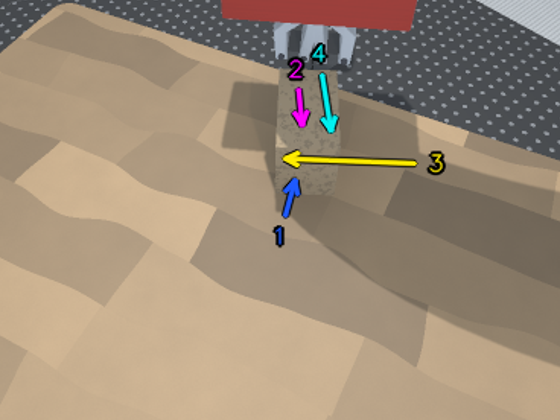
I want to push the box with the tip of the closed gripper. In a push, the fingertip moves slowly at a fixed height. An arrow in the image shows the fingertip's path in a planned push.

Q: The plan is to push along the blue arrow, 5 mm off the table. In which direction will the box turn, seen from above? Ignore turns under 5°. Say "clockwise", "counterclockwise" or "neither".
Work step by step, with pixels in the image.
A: The push goes from [285, 215] to [294, 180].
In the image, it goes mostly up.
The center of mass is at [306, 131]. Projected to the push's height, it's at [304, 148].
The push's line passes through the center of mass.
Pushing up, through the center of mass, slides it with almost no turn.
Answer: neither
